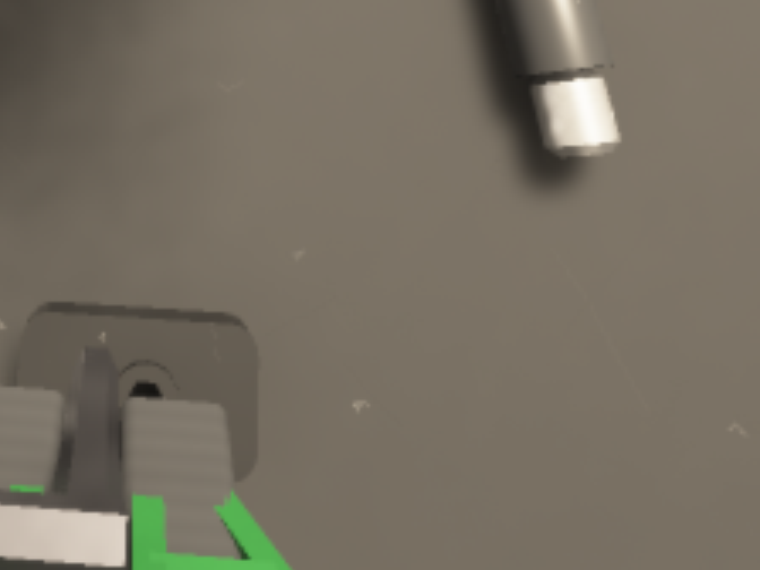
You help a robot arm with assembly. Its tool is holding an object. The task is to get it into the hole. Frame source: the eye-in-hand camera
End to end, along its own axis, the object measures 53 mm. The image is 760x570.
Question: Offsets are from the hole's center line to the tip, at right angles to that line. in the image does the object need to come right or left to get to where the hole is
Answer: right
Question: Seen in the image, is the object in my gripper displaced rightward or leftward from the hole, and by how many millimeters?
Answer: Leftward, 6.5 mm
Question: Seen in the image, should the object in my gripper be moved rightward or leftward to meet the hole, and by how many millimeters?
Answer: Rightward, 6.5 mm
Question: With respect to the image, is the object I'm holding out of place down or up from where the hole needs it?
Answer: up
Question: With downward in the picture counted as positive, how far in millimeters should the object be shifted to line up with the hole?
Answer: +12.8 mm
